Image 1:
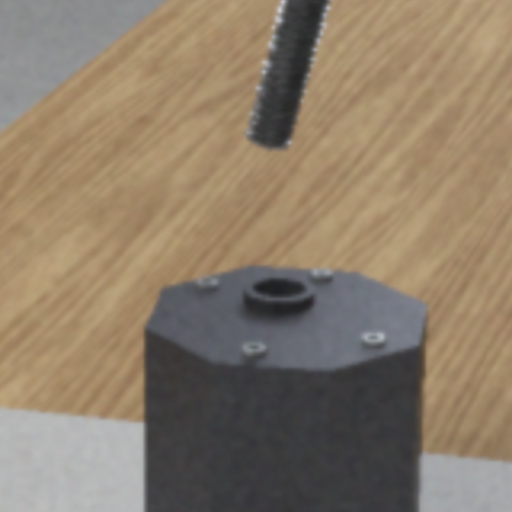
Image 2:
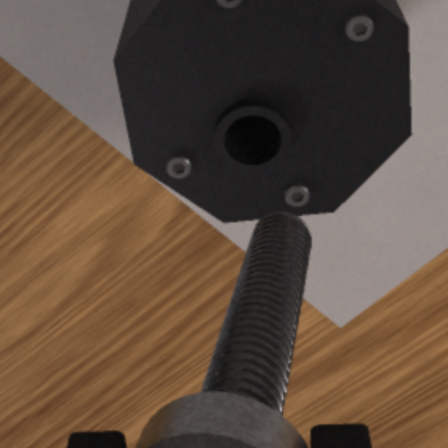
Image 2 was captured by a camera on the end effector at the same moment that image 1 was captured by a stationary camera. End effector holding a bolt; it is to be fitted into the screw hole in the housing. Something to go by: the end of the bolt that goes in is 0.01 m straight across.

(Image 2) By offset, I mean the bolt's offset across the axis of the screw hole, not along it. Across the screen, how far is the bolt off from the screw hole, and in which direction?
4 mm to the right

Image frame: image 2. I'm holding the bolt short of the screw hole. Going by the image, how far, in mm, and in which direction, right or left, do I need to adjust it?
4 mm, left
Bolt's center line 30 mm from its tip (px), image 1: (304, 9)
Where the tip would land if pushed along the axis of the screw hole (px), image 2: (273, 138)
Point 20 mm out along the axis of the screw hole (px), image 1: (281, 198)
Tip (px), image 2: (282, 237)
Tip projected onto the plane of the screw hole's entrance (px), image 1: (263, 291)
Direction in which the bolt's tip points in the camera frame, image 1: [-0.29, 0.88, 0.39]
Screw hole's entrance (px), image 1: (279, 288)
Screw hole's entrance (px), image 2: (252, 140)

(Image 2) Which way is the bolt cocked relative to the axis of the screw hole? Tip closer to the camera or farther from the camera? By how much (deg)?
Farther, 11°
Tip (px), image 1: (267, 141)

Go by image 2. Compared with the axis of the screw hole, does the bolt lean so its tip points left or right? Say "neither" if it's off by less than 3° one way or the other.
Right

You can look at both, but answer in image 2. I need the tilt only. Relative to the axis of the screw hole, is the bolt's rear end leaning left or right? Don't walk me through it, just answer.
Left
